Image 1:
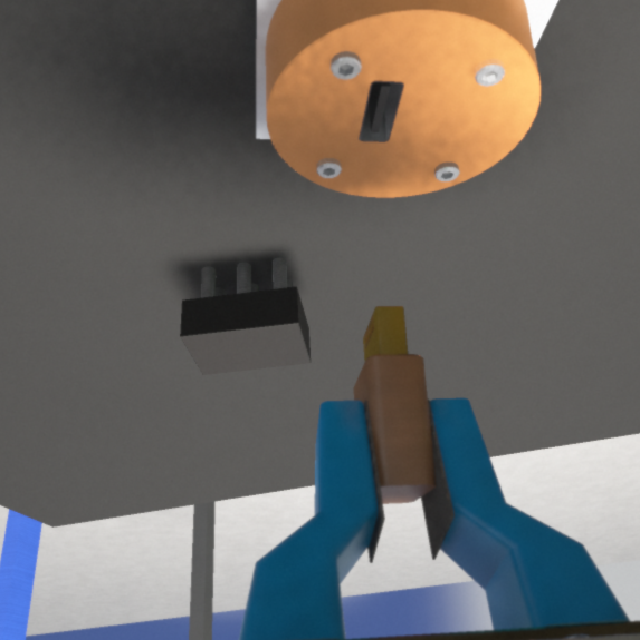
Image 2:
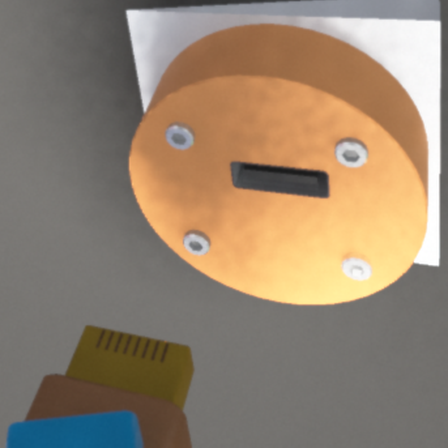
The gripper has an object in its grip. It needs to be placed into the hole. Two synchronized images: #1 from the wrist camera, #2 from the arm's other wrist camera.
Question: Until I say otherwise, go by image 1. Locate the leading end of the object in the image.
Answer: (382, 322)
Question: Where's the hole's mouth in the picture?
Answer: (380, 113)
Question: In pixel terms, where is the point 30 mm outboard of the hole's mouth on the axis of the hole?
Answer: (390, 234)
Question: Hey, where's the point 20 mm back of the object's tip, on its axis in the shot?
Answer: (389, 411)
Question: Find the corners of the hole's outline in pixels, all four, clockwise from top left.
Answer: (372, 81), (403, 83), (387, 141), (359, 140)
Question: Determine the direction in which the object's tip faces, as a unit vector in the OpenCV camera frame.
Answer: [-0.05, -0.94, 0.33]
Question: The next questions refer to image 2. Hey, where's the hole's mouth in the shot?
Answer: (279, 179)
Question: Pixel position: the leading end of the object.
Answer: (139, 346)
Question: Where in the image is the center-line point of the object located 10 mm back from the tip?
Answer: (119, 402)
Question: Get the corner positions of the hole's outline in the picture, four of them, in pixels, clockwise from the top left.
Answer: (231, 161), (326, 172), (328, 197), (234, 186)
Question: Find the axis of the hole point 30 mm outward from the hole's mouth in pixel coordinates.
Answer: (251, 301)
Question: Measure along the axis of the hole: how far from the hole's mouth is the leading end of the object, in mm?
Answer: 42 mm
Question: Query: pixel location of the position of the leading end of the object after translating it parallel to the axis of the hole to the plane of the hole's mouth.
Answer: (199, 172)
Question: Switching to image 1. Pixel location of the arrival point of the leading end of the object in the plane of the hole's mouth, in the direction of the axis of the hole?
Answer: (370, 159)
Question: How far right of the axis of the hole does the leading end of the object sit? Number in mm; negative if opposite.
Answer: -3
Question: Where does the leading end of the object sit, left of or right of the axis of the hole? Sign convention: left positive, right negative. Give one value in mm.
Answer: +3
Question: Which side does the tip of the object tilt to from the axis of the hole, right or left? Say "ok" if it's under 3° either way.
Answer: ok
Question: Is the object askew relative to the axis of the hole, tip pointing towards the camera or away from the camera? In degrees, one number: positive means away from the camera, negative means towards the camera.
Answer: -0.6
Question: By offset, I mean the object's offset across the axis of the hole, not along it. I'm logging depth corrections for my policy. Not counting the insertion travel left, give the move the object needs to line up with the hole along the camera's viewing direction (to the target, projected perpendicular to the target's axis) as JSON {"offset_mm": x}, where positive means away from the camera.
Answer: {"offset_mm": -16}
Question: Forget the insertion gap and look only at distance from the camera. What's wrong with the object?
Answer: Too far from the camera.
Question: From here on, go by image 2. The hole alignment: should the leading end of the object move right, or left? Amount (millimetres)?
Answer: 15 mm right
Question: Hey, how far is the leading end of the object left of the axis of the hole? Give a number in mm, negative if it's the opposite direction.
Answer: +15
